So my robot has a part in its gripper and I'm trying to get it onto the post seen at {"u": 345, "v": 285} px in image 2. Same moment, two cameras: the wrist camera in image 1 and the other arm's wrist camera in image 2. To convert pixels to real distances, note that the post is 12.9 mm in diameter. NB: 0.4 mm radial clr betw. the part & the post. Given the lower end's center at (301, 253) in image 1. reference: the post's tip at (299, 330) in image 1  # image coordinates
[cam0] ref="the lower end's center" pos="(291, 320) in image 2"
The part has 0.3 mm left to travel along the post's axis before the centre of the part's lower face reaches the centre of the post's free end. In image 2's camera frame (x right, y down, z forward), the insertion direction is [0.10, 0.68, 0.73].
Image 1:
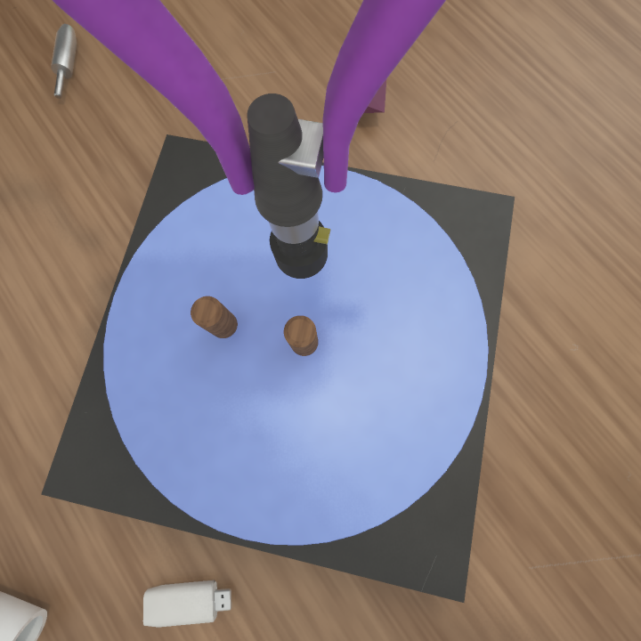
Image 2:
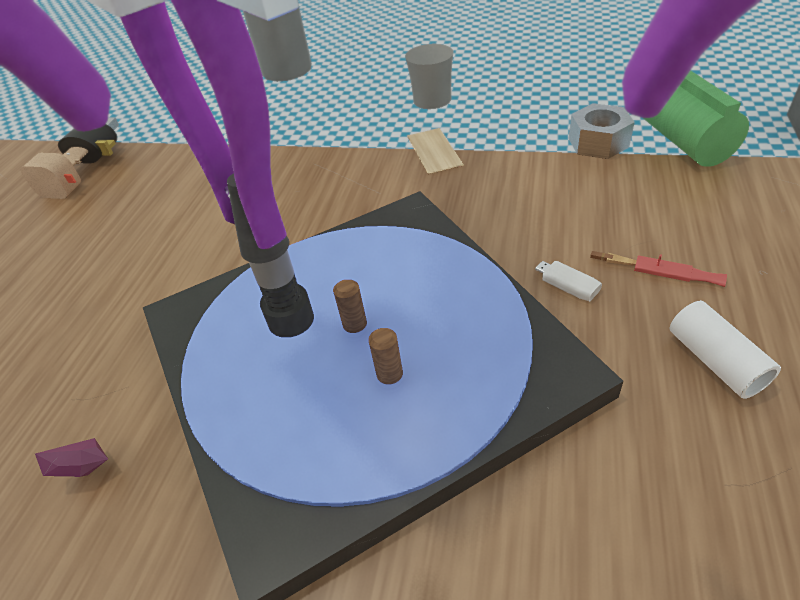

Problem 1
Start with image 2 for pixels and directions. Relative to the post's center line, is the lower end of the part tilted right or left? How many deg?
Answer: left, 0.5 degrees

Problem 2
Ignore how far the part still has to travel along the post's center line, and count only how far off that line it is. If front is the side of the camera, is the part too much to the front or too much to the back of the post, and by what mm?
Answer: Too much to the front, 12.4 mm.

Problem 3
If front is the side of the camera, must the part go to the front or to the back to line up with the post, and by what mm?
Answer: To the back, 12.4 mm.

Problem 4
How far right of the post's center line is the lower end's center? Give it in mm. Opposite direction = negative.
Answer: -29.0

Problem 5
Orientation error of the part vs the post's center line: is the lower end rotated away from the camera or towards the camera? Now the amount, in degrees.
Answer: away, 0.3 degrees

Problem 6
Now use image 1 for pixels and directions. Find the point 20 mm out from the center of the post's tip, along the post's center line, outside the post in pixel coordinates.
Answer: (294, 318)

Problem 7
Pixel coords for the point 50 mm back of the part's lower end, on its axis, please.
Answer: (286, 185)

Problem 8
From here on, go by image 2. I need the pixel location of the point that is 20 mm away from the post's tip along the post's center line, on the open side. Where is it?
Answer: (337, 254)

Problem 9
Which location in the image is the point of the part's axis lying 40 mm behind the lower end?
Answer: (268, 255)

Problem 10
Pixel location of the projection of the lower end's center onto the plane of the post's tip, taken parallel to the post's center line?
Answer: (291, 320)

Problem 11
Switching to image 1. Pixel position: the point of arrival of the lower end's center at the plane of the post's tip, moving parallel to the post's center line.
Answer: (301, 254)

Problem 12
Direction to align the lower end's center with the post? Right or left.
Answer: left

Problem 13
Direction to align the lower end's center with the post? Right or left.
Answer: left

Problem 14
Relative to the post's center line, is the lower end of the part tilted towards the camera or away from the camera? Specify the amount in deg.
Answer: away, 0.2 degrees
